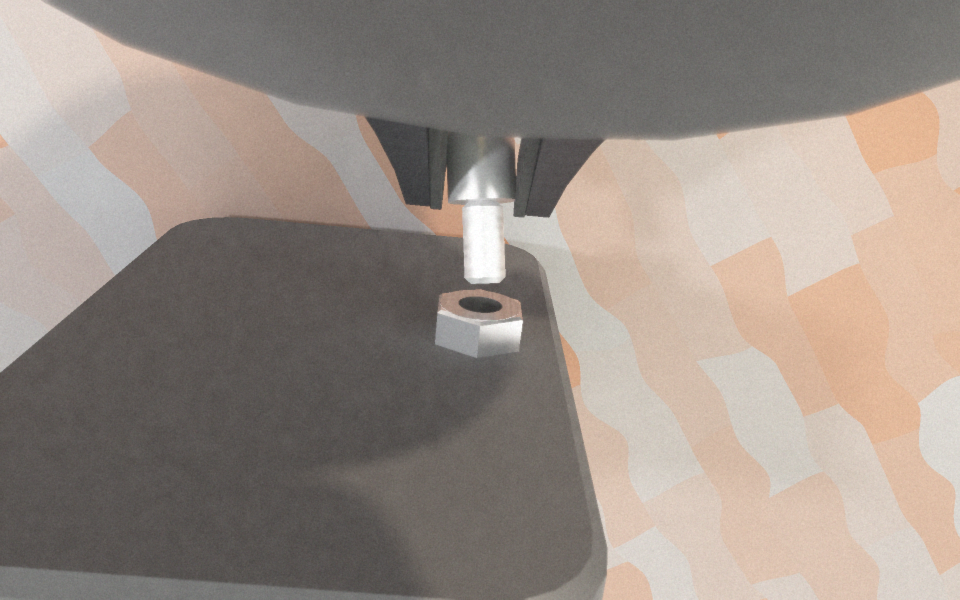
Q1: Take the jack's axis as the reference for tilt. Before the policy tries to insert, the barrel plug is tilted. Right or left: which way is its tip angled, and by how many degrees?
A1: Right, 8 degrees
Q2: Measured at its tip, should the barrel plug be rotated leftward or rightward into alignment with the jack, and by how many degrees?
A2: Leftward, 8°
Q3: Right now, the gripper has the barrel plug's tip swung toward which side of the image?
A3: Right
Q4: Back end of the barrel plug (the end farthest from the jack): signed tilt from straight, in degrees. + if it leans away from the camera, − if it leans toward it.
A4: 20°
